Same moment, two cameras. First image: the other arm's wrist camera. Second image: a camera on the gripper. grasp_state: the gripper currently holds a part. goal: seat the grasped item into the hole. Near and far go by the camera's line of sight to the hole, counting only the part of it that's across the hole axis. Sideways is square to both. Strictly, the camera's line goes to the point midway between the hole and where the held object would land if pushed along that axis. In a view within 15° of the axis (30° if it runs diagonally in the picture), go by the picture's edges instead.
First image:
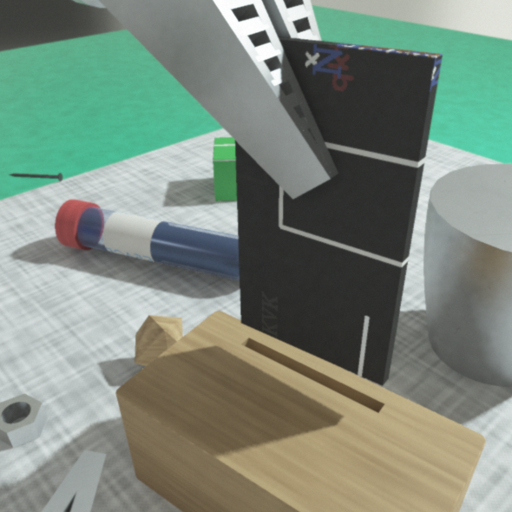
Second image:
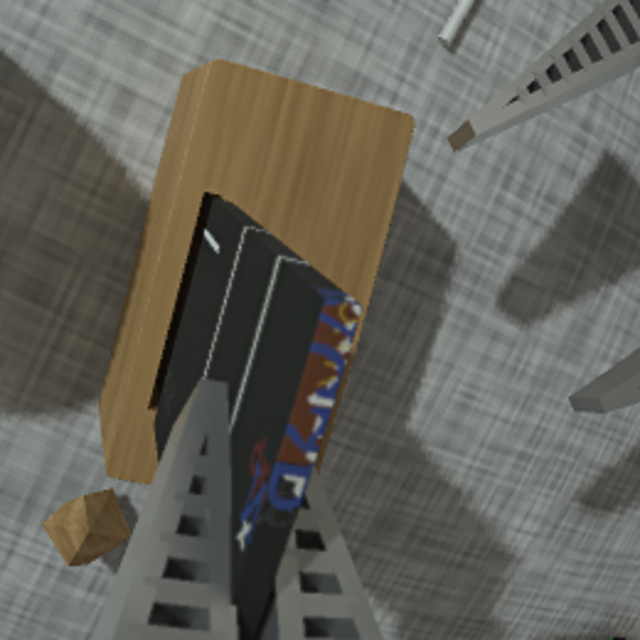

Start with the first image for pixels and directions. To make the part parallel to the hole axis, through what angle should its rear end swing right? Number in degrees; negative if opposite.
0

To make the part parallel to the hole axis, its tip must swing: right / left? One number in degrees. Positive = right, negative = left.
0

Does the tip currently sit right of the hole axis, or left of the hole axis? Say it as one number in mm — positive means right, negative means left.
-0.1

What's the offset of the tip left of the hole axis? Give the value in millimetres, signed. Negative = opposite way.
0.1

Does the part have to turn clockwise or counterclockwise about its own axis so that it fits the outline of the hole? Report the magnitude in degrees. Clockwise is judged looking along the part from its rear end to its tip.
0°

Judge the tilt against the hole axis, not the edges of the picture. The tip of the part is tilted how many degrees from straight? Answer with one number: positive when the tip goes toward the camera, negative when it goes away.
+3°

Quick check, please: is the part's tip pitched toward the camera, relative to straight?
Yes
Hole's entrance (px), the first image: (308, 372)
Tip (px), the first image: (309, 349)
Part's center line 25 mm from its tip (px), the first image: (313, 290)
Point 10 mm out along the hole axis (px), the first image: (309, 352)
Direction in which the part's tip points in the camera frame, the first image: [0.01, 0.83, 0.56]
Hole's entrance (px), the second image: (184, 305)
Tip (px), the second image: (191, 316)
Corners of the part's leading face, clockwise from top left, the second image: (213, 197), (232, 202), (170, 427), (153, 423)
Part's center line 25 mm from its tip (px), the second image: (203, 347)
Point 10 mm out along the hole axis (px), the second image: (190, 314)
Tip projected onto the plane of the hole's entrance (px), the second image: (184, 305)
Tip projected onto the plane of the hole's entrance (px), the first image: (308, 372)
